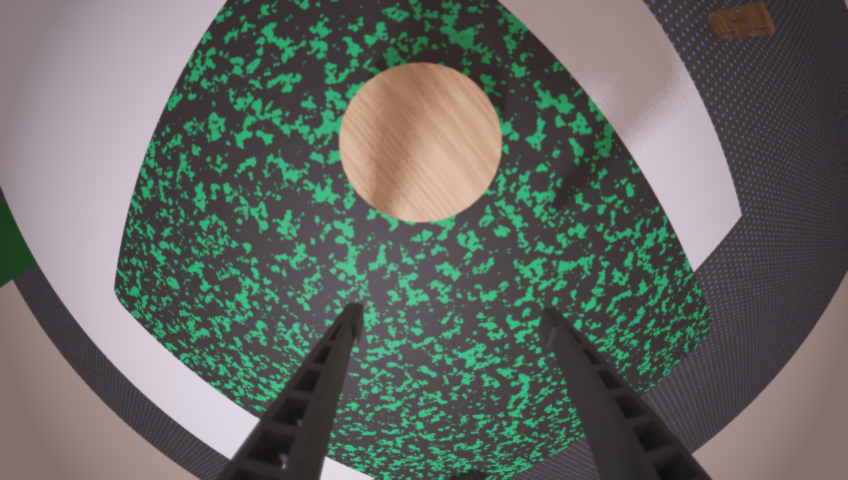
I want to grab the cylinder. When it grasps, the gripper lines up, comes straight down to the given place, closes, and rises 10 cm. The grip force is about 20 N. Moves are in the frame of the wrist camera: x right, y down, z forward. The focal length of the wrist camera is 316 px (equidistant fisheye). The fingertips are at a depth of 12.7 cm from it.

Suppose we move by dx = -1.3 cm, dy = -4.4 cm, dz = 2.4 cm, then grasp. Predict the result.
It slips out as the fingers close.

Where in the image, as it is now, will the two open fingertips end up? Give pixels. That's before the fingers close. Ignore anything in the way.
[347, 212] and [500, 218]

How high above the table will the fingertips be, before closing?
2.1 cm

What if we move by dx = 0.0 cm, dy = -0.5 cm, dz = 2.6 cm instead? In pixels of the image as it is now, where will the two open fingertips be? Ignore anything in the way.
[373, 291] and [522, 295]
